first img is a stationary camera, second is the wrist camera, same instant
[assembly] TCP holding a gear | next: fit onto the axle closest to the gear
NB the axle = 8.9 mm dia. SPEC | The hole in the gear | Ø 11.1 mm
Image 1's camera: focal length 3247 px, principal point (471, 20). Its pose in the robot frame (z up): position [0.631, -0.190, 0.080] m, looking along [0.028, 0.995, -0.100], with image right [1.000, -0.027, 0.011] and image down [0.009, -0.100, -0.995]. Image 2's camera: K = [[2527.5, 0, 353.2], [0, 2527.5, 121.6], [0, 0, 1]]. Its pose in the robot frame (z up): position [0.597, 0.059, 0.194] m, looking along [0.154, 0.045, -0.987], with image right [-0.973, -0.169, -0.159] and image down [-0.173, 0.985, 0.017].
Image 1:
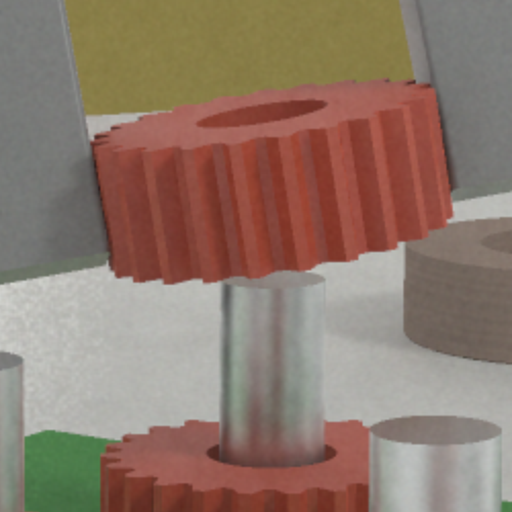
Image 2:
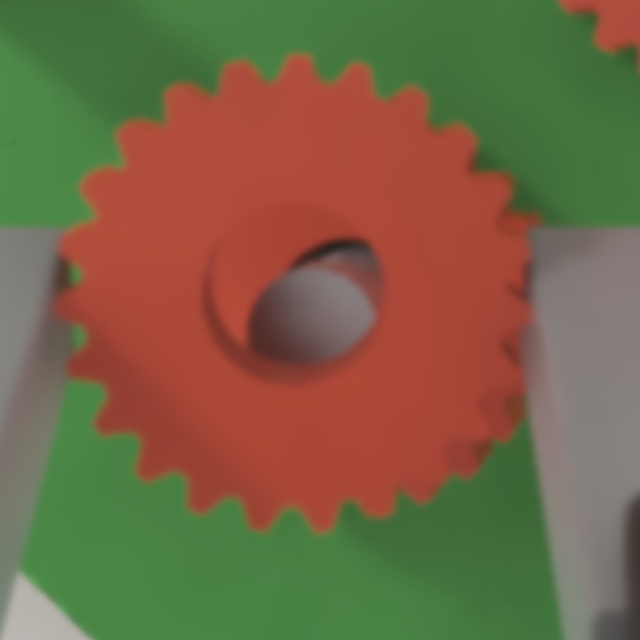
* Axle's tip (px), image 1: (272, 278)
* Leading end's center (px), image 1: (282, 241)
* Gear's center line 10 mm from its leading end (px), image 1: (263, 123)
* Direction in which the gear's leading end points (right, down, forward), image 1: [0.15, 0.98, 0.12]
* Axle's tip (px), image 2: (311, 336)
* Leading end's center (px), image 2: (297, 279)
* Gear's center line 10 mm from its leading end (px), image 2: (294, 293)
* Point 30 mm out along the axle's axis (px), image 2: (214, 392)
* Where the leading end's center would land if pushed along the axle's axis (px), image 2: (308, 274)
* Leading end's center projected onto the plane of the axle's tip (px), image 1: (281, 287)
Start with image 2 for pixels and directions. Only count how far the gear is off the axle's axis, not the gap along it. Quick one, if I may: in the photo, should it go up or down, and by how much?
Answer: Down, 4 mm
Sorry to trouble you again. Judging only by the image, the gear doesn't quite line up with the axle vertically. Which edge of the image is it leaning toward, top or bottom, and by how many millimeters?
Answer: Top, 4 mm
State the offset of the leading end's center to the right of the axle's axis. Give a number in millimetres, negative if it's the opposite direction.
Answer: 0
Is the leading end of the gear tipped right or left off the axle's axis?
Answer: Left
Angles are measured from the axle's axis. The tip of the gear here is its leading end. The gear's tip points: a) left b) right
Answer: a
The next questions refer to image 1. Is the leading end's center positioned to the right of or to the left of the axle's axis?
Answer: Right
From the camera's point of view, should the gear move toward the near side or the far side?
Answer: Toward the far side.
